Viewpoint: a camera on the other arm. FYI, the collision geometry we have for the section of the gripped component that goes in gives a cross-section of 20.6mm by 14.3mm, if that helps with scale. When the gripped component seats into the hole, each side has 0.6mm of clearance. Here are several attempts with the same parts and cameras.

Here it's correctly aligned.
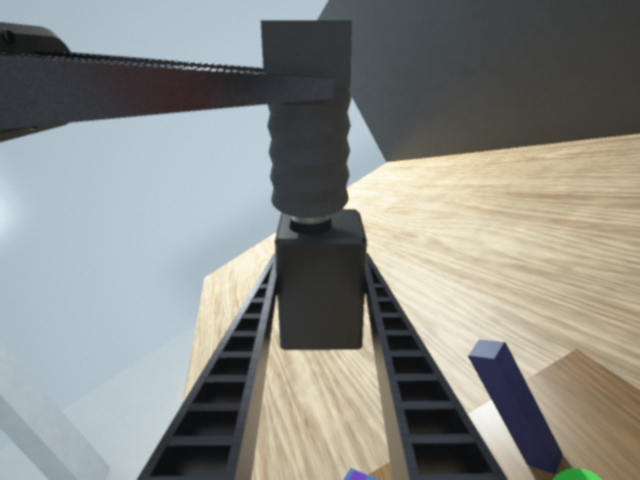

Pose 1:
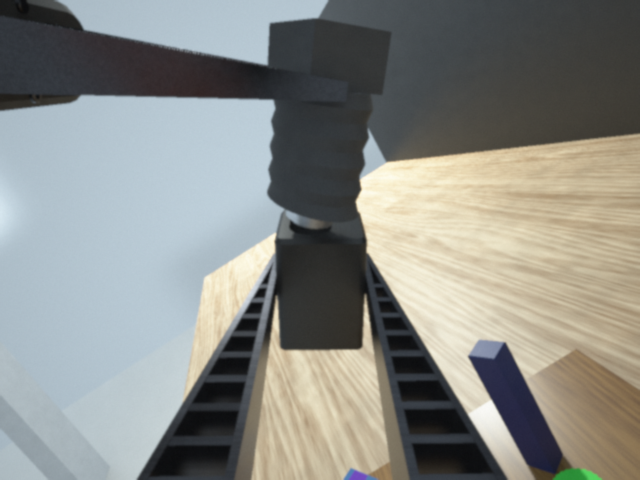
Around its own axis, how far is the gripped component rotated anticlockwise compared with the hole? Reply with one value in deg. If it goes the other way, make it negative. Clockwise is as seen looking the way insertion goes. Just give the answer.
28
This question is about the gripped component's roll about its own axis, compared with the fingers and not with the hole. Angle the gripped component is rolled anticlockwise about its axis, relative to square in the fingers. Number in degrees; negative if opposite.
30
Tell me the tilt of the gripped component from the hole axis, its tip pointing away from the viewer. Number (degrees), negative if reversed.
-2
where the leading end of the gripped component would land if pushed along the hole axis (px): (309, 227)

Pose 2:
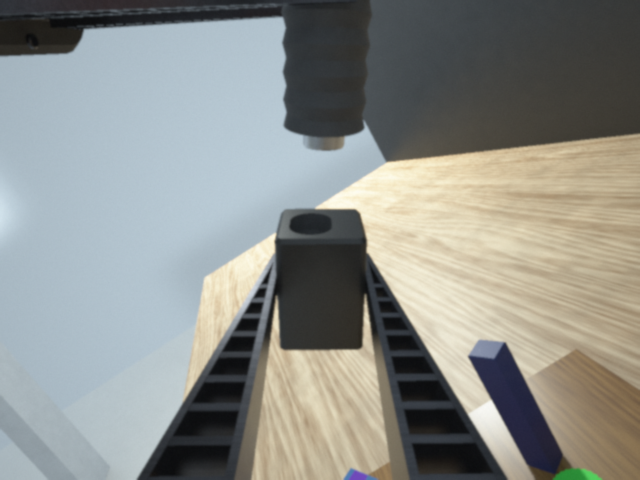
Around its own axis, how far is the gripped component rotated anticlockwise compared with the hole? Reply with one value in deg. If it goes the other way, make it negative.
0
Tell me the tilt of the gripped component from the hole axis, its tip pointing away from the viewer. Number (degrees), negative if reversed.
2
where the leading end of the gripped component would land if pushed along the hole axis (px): (323, 219)
